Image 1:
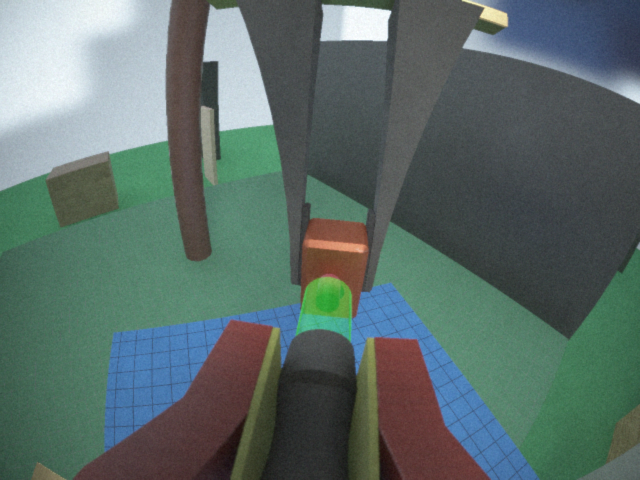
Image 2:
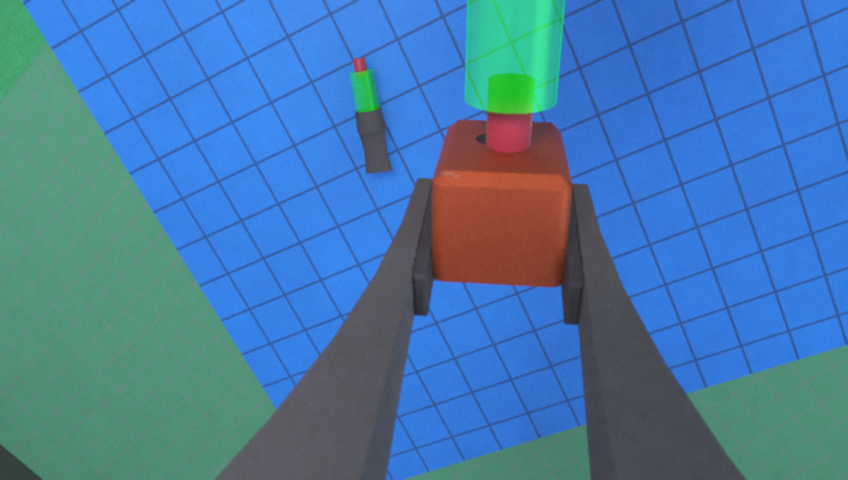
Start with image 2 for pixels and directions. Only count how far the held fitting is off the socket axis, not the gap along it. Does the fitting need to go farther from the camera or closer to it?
Farther from the camera, by 3.8 mm.
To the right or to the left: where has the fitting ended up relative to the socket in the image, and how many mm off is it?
To the right, 1.2 mm
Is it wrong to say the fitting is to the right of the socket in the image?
No
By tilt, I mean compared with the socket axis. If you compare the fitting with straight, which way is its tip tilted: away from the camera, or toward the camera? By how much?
Away from the camera, 2 degrees
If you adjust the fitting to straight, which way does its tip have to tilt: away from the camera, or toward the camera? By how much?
Toward the camera, 2 degrees
